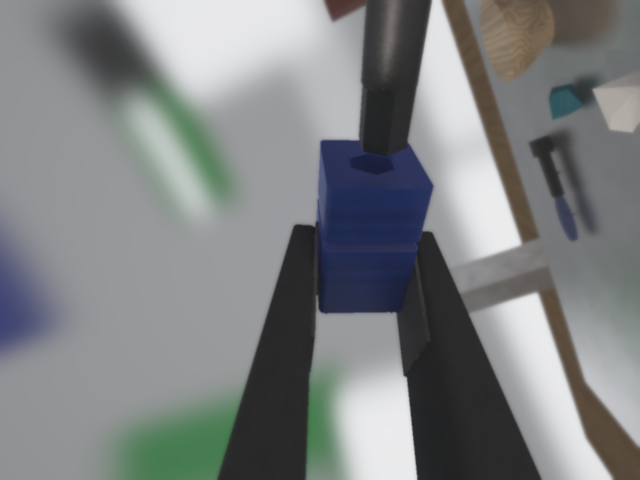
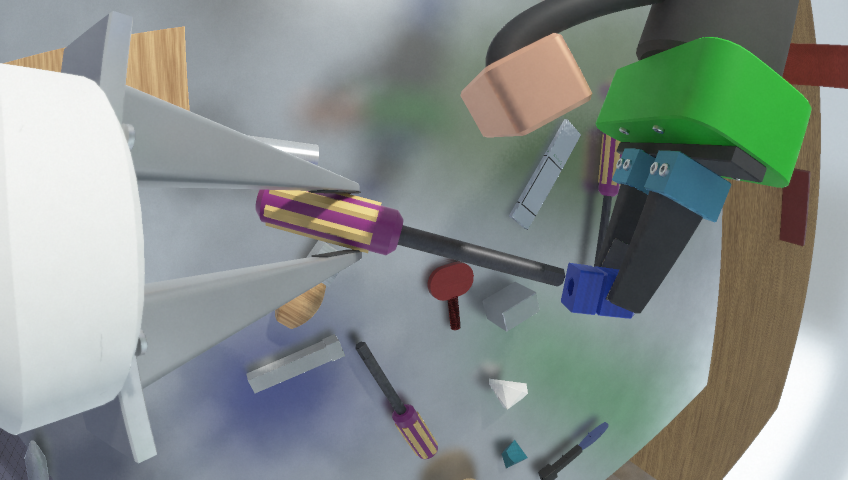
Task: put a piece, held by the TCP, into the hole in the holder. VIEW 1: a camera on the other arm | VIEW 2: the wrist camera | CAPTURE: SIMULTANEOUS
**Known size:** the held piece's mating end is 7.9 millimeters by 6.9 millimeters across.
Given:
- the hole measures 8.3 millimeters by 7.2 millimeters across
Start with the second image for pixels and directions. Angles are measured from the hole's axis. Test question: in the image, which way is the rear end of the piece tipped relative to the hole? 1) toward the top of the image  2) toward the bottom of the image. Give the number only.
1
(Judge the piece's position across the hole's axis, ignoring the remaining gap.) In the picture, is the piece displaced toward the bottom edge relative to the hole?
No
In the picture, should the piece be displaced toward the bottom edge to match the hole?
Yes
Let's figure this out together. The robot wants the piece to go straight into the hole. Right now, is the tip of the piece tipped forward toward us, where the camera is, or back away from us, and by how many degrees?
Back away from us, 5 degrees.
